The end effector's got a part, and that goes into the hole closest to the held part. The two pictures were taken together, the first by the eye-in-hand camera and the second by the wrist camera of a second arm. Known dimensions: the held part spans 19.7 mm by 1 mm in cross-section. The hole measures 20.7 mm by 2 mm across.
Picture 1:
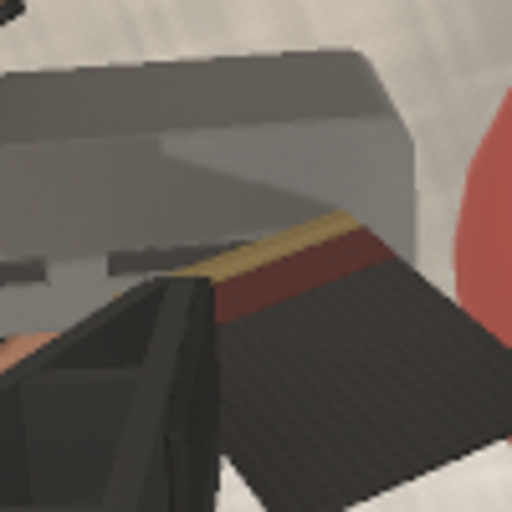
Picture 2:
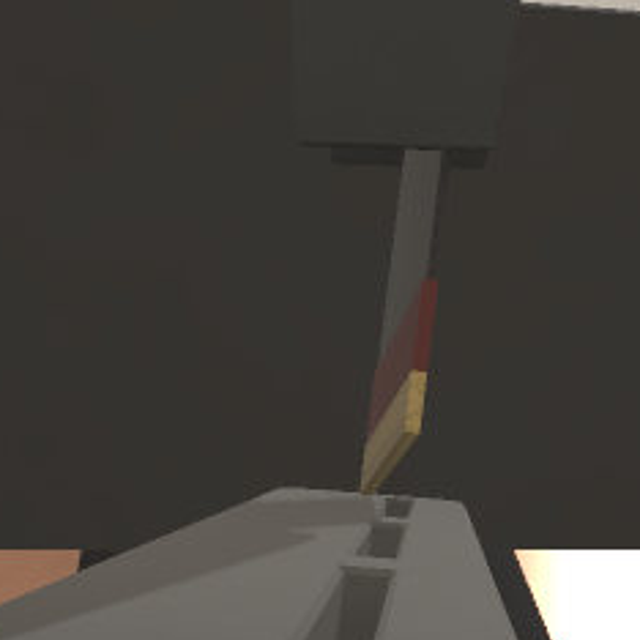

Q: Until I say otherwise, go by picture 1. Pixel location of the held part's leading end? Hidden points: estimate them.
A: (231, 257)
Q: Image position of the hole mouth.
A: (238, 254)
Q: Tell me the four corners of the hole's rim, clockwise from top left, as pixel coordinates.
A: (106, 254), (366, 231), (367, 254), (108, 277)
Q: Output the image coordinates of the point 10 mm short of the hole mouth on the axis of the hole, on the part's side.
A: (248, 306)
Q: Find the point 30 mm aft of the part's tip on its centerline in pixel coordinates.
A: (397, 429)
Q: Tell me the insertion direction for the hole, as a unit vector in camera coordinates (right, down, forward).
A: [-0.14, -0.30, 0.94]
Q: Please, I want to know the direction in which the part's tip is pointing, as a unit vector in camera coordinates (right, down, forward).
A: [-0.41, -0.28, 0.87]
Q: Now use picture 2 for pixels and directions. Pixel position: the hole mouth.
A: (395, 506)
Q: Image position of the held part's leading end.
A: (386, 467)
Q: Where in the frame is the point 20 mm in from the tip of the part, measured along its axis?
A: (420, 195)
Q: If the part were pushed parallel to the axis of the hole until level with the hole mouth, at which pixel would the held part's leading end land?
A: (382, 506)
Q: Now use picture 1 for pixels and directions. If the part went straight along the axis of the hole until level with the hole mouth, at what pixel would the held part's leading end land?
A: (228, 243)
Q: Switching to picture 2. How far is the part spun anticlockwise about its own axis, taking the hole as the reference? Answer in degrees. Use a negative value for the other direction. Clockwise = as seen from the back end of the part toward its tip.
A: 10
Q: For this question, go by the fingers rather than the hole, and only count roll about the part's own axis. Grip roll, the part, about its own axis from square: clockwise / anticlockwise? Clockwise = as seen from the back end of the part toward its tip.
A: Anticlockwise
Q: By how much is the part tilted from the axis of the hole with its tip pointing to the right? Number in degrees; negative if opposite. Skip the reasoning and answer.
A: -1
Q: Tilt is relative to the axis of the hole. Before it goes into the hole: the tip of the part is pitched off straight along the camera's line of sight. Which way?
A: Toward the lens
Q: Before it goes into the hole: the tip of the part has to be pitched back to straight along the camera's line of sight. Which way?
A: Away from the lens
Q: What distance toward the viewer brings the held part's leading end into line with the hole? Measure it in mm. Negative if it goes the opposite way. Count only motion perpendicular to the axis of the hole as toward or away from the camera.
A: -0.7
